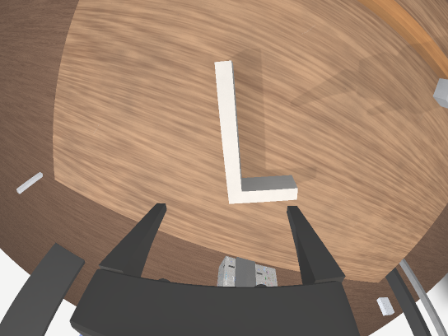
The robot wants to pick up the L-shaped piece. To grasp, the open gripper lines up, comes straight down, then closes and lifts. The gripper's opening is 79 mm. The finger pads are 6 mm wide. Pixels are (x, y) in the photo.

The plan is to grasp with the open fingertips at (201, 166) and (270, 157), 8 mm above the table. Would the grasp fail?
No.
